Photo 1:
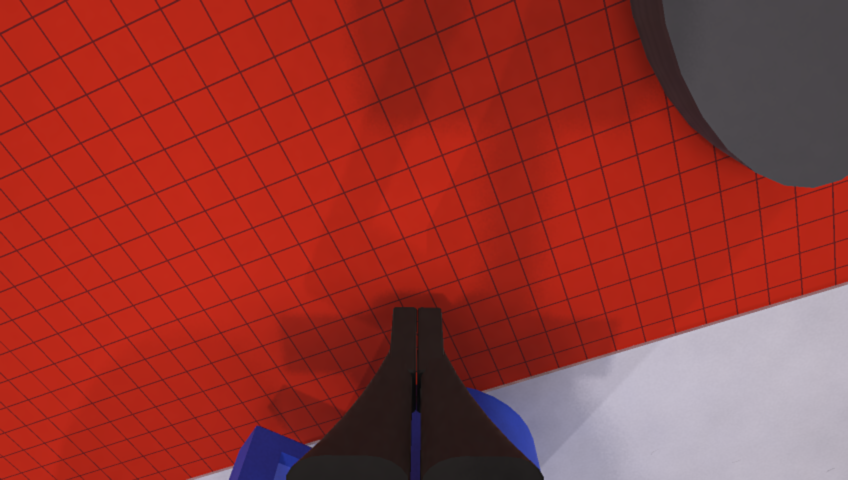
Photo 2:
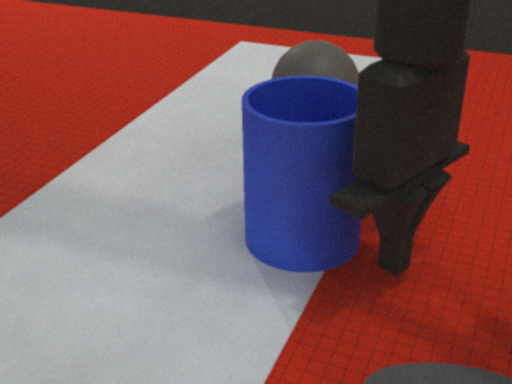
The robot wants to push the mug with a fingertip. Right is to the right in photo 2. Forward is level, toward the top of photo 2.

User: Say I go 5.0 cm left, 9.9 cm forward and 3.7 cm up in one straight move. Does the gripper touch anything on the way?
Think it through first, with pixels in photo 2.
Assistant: Path of the gripper's tip: (393, 266) to (297, 134)
Height above the table: 0.8 cm to 4.5 cm
After 1.2 cm, a finger hits the mug at (351, 158).
Answer: Yes.
